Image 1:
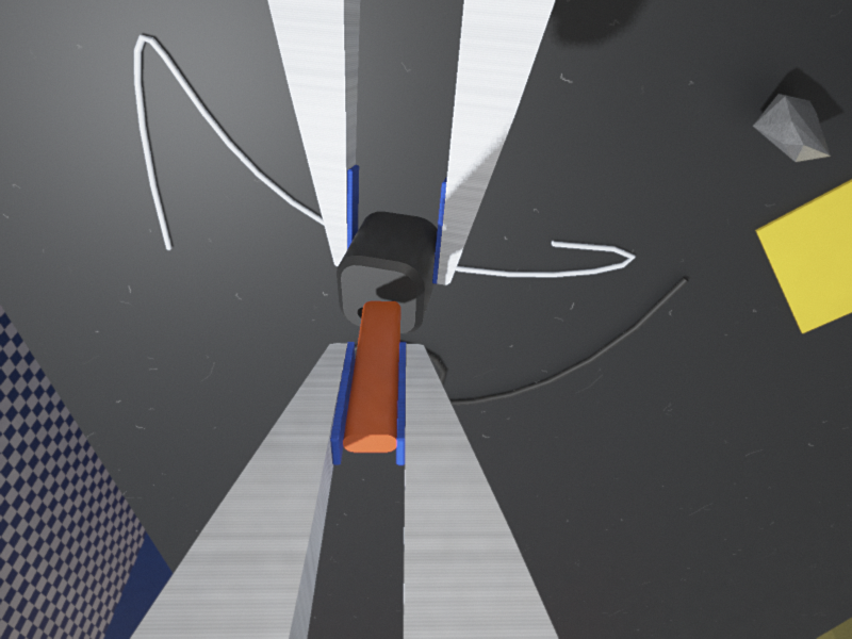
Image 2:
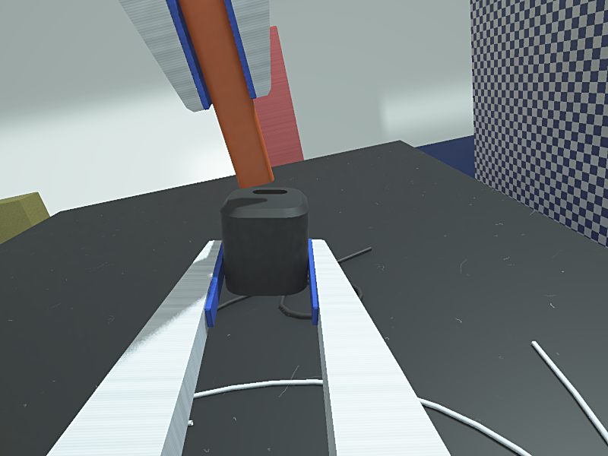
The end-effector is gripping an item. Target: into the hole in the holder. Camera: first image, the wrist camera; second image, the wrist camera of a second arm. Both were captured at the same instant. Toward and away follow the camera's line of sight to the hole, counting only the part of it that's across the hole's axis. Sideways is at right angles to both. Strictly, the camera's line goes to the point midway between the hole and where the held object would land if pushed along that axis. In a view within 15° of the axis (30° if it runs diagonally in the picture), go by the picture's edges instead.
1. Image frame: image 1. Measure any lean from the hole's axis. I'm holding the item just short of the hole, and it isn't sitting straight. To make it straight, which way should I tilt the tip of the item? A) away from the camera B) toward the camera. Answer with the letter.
B
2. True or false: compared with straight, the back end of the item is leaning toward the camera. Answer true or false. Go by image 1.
true
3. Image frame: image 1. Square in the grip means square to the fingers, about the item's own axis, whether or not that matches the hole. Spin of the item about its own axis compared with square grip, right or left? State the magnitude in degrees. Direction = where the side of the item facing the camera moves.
0°
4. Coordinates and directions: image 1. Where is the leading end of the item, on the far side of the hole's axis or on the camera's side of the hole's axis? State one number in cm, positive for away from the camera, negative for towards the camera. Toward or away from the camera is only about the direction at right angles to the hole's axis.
-0.8
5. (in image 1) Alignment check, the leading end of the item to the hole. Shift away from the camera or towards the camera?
Away
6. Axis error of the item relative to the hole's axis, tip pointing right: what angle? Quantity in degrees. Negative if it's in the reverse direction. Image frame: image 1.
-9
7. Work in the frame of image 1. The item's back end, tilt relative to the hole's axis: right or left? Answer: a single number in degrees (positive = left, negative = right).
-9
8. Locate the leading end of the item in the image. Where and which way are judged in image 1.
(382, 308)
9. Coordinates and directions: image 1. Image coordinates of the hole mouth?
(375, 315)
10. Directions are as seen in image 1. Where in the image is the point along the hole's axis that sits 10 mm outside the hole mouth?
(365, 339)
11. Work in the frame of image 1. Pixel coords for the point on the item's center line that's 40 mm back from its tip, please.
(373, 408)
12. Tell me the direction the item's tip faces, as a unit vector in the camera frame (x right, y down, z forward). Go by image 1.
[-0.03, -0.53, 0.85]
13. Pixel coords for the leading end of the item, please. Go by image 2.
(256, 182)
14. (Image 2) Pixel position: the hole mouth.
(270, 191)
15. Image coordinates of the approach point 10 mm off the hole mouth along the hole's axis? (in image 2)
(269, 159)
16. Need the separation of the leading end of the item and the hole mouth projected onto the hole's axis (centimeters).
0.5 cm
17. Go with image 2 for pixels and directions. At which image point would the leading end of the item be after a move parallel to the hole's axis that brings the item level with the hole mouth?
(257, 198)
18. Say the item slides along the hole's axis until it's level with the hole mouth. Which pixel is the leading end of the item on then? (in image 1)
(386, 297)
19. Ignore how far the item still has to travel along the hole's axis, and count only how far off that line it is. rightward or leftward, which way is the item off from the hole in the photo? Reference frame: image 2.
leftward
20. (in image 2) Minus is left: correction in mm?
4 mm
